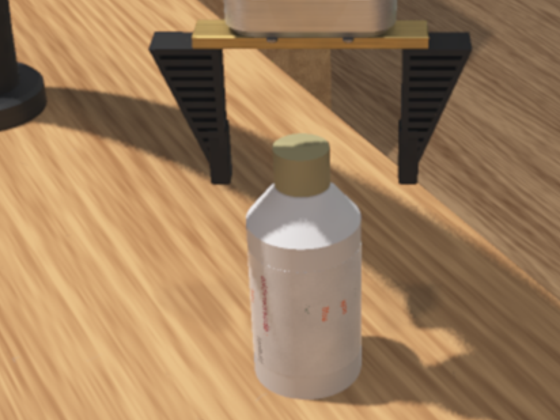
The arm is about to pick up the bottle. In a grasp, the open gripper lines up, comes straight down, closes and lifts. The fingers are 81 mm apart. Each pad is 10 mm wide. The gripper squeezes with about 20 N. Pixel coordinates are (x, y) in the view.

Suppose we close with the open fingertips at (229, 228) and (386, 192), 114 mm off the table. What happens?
The fingers miss it, and close on air.
